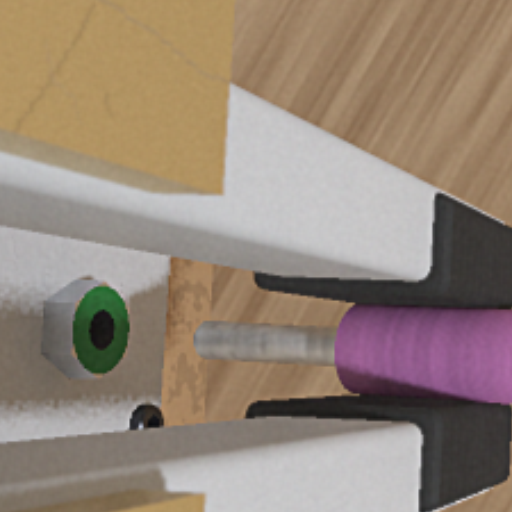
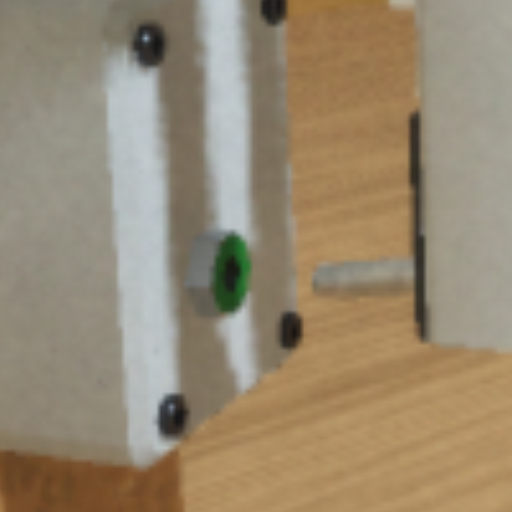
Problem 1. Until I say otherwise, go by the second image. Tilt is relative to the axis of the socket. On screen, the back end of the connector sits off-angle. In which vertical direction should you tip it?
Down

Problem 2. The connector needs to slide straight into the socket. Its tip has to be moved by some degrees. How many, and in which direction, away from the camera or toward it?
3 degrees, toward the camera.

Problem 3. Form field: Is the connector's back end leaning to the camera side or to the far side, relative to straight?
The back end leans 3° to the camera side.
